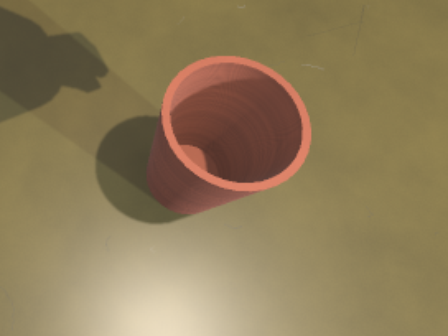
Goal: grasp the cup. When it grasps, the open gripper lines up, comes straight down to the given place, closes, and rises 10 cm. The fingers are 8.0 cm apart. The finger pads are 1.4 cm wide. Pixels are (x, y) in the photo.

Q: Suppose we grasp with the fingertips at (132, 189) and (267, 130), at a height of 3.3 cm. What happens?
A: It's held firmly, and lifts cleanly.
